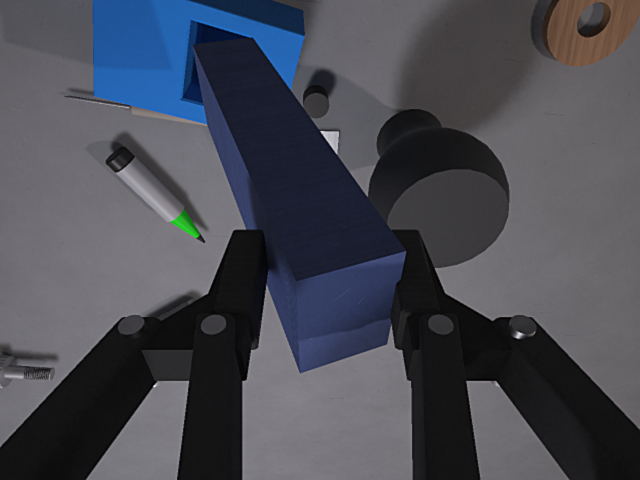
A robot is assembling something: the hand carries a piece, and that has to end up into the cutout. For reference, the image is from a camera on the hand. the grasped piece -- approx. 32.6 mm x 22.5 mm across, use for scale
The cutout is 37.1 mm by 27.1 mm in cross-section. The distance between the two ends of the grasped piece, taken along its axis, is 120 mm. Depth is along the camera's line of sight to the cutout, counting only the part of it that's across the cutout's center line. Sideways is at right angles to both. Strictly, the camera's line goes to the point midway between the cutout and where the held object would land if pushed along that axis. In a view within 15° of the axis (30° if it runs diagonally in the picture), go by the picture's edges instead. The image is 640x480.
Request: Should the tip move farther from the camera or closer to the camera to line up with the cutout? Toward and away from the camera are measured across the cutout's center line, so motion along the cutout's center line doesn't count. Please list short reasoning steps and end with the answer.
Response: Tip at [228, 83], cutout at [214, 69]
Gap along the axis ≈ 41.9 mm
Pushed straight in, it lands at [239, 52]
Its miss has a component of 26.2 px closer to the camera
Scale that way ≈ 2.08 px/mm
Offset = 26.2 / 2.08 = 12.6 mm
=> farther

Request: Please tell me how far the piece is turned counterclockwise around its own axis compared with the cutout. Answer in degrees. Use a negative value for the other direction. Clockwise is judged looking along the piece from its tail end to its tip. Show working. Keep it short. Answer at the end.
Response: Across its tip, its midline runs from [200, 87] to [256, 79]
Matched to the cutout, that would run from [200, 79] to [256, 87]
So it's rolled about 17° counterclockwise
=> 17

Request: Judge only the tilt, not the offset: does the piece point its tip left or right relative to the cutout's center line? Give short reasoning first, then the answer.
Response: Tip at [228, 83]
50 mm back along its center line: [262, 148]
If it were straight, that would be at [210, 139]
The difference has a component of 51.8 px right
At about 3.29 px/mm, that's 51.8 / 3.29 = 15.7 mm
Its tail end leans asin(15.7 / 50) = 18° that way, so its tip points left
=> left

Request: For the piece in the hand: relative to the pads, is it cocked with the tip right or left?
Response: left

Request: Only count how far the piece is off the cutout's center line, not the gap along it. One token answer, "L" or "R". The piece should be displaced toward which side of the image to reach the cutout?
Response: L

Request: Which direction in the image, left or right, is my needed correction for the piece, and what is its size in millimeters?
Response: Left, 7.5 mm
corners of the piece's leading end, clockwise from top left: [192, 44], [252, 37], [260, 116], [207, 125]
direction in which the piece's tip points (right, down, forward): [-0.35, -0.65, 0.67]
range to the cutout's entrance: 23.3 cm
